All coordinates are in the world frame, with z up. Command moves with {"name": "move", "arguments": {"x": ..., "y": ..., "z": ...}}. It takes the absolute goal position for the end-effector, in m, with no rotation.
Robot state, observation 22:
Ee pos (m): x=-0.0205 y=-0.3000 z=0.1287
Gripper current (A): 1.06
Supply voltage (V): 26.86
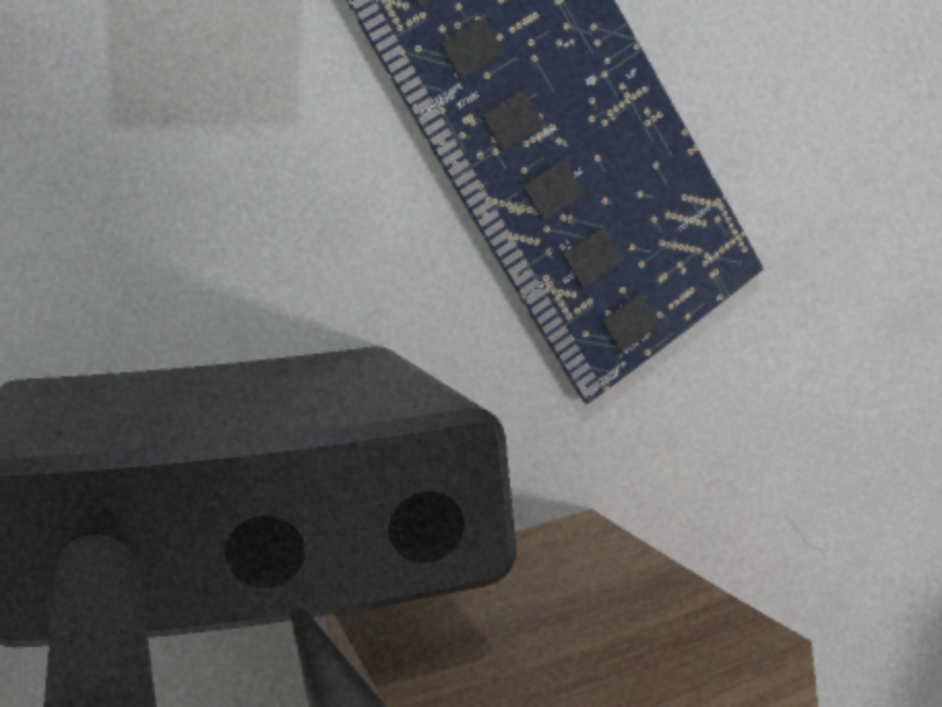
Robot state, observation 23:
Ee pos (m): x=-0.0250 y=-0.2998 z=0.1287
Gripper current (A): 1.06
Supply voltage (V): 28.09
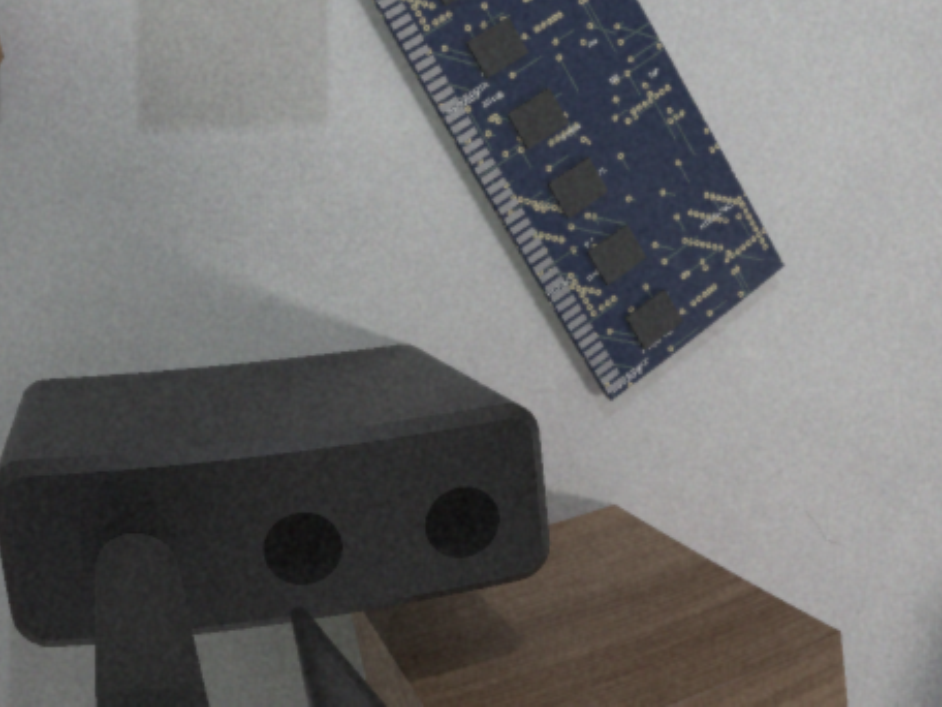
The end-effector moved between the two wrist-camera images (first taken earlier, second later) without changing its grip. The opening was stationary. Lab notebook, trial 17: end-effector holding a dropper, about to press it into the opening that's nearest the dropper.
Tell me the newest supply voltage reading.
28.09 V
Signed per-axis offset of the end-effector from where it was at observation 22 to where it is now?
x=-0.0045 y=0.0002 z=0.0000
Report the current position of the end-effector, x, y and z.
x=-0.0250 y=-0.2998 z=0.1287
